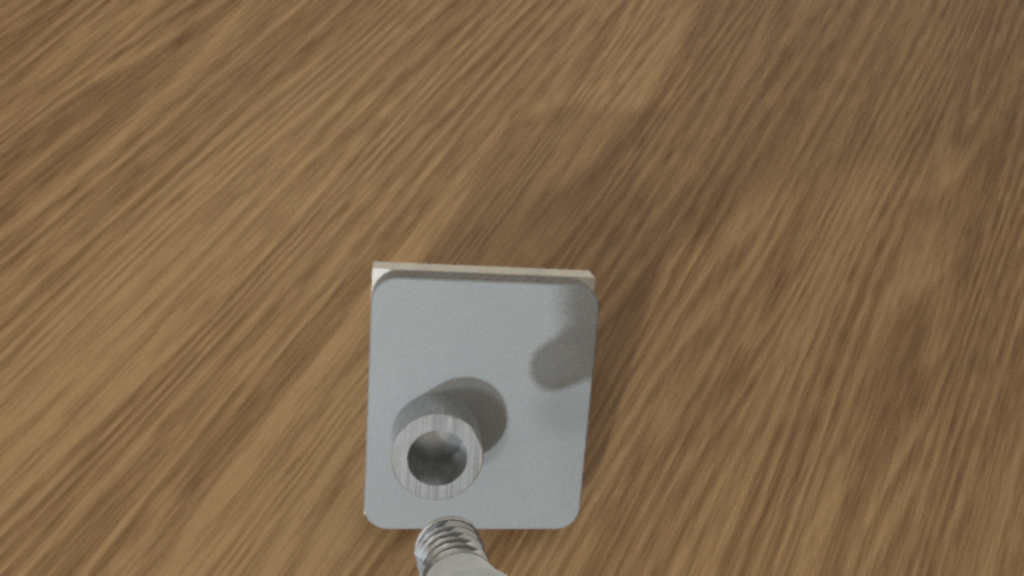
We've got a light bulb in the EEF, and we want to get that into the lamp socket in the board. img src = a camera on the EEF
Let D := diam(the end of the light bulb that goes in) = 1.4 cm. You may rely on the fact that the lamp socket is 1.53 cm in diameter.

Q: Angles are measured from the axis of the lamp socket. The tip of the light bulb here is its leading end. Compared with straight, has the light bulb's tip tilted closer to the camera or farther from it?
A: Closer to the camera.
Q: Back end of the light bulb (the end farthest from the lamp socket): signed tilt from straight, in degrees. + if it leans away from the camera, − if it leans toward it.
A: 4°
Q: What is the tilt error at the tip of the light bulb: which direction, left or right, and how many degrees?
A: Left, 6°
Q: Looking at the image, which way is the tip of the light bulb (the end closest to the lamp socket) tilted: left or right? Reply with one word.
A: left
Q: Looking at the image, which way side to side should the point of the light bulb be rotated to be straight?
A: Right
